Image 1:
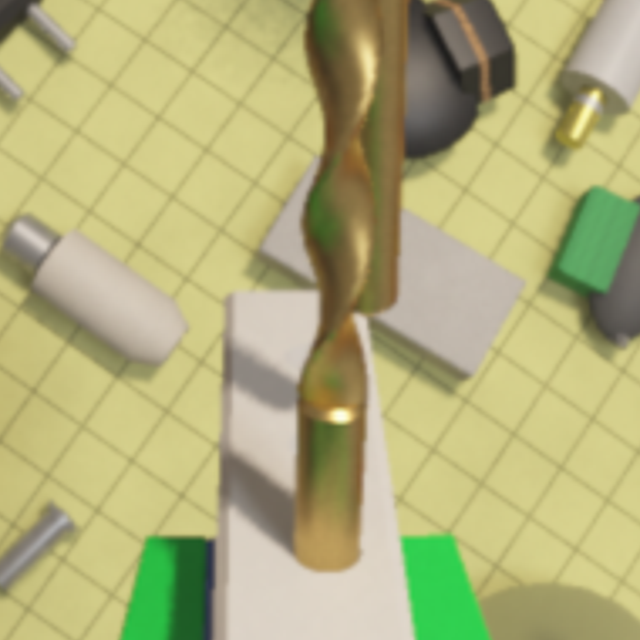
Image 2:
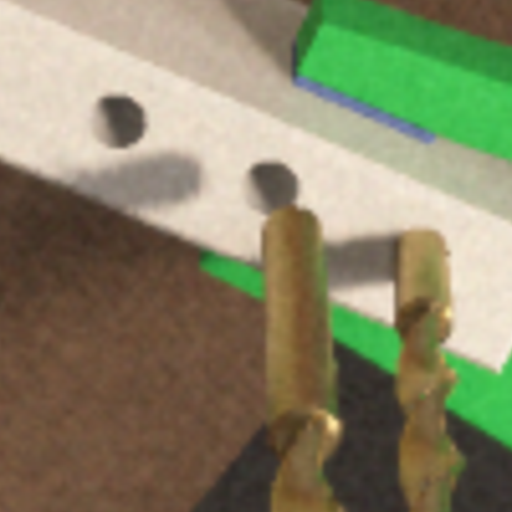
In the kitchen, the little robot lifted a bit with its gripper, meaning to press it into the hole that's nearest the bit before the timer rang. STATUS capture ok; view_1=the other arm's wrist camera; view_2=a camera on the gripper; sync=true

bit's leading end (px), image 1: (366, 302)
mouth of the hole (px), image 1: (318, 444)
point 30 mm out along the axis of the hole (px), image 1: (326, 162)
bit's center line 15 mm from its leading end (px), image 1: (369, 156)
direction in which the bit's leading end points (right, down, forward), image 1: [0.02, 0.84, 0.54]
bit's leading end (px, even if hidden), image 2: (292, 230)
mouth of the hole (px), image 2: (270, 188)
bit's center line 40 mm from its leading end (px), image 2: (305, 466)
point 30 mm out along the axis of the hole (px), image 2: (258, 324)
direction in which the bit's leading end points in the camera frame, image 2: [-0.02, -0.51, 0.86]
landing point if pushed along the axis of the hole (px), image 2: (296, 161)
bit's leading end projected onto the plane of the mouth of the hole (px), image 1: (359, 450)
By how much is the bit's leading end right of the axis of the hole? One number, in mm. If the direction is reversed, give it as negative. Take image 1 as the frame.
+4.0
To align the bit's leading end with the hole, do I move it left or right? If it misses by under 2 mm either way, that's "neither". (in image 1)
left
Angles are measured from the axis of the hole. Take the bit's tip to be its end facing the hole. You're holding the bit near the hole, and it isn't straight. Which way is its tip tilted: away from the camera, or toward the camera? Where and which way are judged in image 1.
away
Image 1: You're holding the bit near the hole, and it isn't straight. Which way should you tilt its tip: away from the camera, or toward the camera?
toward
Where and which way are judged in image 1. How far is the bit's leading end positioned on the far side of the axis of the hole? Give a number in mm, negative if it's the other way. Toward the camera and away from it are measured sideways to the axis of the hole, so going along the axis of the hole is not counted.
-0.8
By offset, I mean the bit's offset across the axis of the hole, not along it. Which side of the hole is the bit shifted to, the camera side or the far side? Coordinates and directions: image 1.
The camera side, 0.8 mm.
